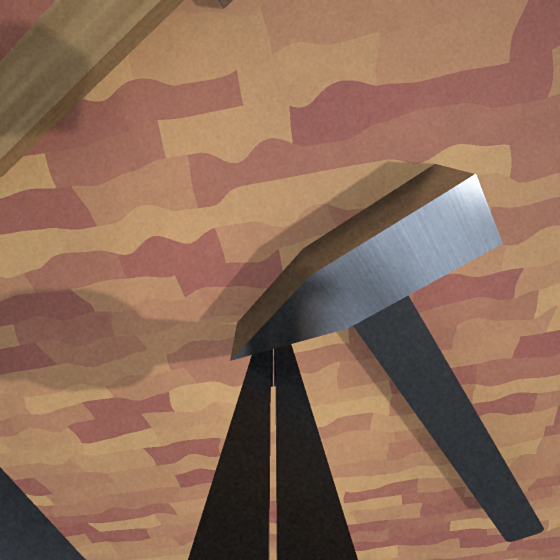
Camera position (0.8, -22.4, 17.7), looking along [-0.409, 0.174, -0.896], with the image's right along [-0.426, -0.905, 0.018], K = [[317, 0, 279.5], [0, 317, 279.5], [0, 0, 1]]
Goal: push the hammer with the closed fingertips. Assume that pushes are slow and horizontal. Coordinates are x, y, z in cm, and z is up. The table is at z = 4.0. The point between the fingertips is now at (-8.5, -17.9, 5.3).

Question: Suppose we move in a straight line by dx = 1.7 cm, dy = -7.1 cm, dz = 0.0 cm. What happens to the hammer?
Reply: It slides along with almost no turn.
